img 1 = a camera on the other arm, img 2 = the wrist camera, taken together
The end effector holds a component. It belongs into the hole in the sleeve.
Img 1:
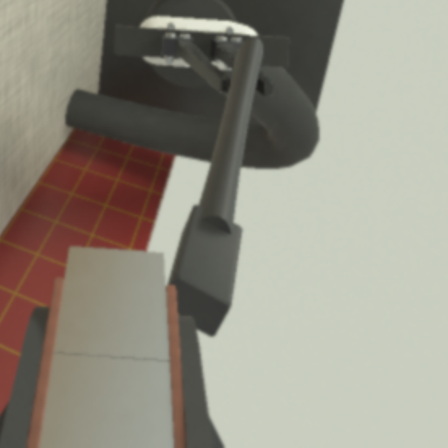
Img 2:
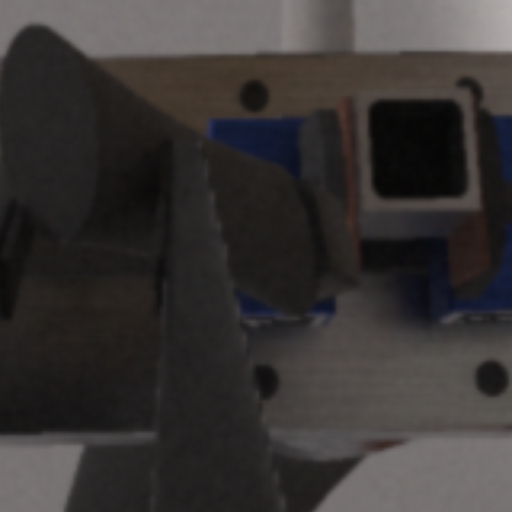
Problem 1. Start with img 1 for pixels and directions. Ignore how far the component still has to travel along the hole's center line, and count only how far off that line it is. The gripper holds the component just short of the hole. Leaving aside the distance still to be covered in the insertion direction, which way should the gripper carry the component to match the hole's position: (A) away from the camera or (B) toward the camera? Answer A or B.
B
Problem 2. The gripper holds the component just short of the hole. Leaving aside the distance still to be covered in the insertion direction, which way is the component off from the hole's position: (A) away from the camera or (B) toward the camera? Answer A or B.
A
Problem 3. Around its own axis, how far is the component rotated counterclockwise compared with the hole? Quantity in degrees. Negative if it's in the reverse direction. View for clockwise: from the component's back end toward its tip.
11
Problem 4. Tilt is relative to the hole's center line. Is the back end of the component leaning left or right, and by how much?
Right, 19°
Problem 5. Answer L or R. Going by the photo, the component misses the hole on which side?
R
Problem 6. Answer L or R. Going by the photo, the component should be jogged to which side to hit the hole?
L
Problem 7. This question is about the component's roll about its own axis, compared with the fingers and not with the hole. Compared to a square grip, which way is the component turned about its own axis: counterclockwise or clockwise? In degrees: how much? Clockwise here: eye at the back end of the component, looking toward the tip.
11° counterclockwise
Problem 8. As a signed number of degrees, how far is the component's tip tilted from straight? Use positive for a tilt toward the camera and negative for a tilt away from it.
+2°
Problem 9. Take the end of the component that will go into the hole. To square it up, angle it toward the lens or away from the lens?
Away from the lens
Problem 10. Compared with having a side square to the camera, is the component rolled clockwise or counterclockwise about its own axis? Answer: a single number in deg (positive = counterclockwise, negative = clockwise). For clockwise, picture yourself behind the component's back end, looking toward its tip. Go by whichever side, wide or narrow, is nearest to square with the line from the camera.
8
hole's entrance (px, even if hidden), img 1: (115, 281)
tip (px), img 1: (194, 308)
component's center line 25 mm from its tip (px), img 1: (218, 198)
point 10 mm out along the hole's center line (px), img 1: (117, 225)
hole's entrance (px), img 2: (417, 148)
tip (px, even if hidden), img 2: (310, 252)
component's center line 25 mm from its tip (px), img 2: (255, 226)
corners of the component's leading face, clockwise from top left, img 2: (261, 220), (340, 198), (361, 286), (280, 307)
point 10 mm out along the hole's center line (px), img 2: (429, 134)
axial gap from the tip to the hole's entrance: 4.8 mm
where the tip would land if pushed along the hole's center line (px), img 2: (307, 257)
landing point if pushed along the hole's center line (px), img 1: (197, 338)
